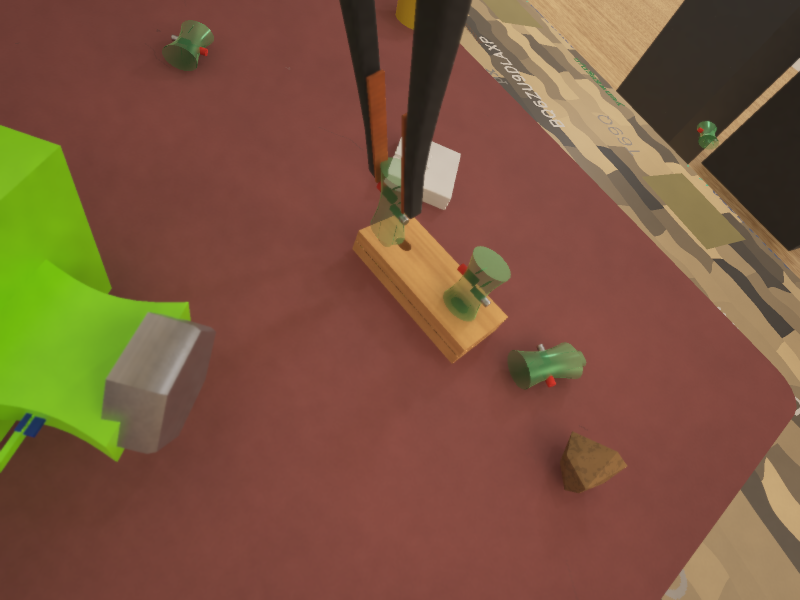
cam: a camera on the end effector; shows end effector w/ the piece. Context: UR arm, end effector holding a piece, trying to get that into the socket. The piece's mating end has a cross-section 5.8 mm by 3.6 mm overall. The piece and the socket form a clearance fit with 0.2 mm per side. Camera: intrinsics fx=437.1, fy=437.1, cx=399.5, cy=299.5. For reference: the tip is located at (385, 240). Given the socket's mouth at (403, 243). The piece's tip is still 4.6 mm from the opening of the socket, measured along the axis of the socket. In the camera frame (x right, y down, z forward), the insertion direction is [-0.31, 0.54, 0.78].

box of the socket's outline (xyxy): [395, 237, 411, 250]
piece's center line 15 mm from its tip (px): (392, 205)
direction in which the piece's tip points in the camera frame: [-0.18, 0.58, 0.80]
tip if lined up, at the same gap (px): (407, 234)
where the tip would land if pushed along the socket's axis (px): (381, 250)

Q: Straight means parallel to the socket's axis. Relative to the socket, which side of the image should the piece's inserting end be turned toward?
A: Left

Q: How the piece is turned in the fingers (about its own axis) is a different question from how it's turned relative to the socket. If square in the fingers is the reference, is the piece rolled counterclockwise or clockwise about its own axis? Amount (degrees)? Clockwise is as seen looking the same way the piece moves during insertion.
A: clockwise, 3°

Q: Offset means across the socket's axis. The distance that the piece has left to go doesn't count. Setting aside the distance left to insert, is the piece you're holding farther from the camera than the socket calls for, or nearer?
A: Nearer

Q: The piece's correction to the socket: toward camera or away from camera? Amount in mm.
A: Away from camera, 7.1 mm.
